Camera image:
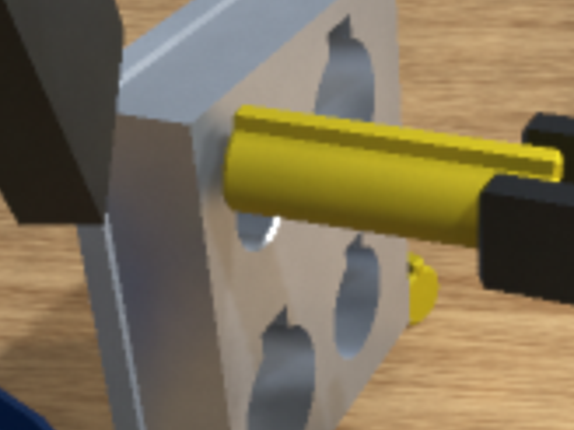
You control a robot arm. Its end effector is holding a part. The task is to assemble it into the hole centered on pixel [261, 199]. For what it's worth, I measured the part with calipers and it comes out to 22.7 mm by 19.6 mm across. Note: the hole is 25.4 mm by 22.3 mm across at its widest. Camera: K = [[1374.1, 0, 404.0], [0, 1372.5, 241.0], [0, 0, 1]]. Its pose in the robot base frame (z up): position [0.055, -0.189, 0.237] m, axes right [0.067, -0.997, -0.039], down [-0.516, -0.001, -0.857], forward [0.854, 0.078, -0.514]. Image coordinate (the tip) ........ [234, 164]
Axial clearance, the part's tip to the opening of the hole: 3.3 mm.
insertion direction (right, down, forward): [-0.93, -0.16, 0.34]
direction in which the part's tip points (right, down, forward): [-0.98, -0.15, 0.14]
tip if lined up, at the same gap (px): [274, 201]
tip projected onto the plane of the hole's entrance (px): [220, 161]
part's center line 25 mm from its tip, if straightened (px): [344, 181]
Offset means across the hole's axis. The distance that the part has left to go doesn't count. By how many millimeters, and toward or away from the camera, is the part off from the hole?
21.8 mm toward the camera.
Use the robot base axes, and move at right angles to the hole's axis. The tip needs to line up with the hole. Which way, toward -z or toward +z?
-z
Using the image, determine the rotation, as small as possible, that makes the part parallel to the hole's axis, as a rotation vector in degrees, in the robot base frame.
[-5, 2, -11]
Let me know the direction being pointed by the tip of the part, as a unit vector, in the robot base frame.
[0.13, 0.99, 0.10]
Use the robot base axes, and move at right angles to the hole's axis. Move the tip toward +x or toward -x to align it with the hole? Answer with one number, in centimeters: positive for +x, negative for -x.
1.43
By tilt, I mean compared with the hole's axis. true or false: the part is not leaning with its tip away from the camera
true
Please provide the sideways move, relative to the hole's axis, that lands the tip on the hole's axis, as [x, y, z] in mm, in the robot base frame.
[14.3, -4.7, -17.1]
